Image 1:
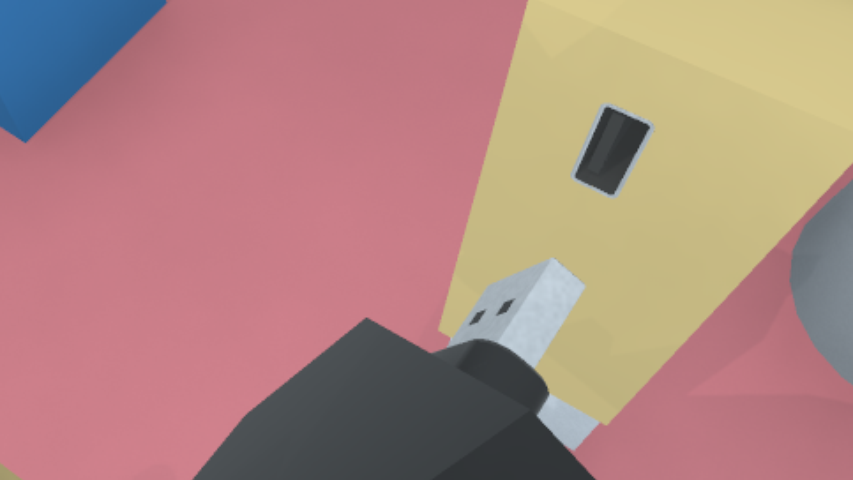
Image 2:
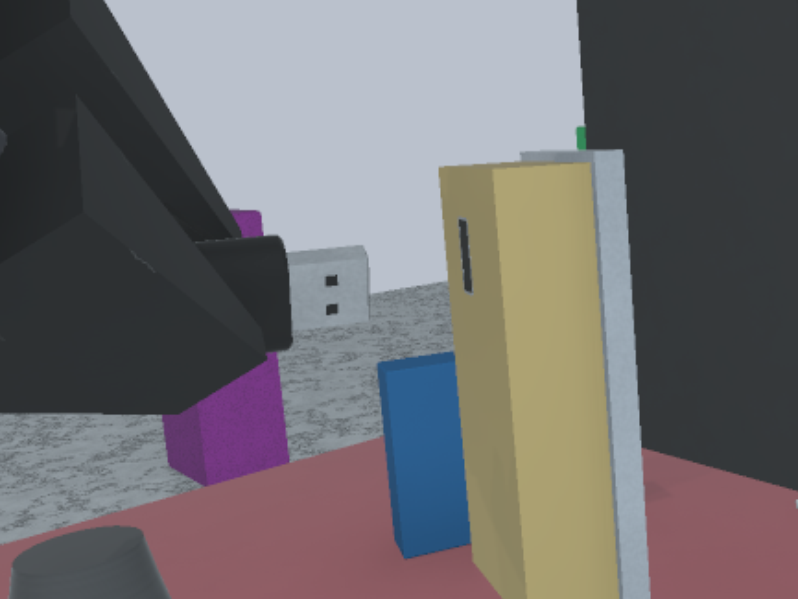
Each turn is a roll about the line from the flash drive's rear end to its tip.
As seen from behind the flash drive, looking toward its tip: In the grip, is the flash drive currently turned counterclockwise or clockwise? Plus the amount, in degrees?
14° counterclockwise
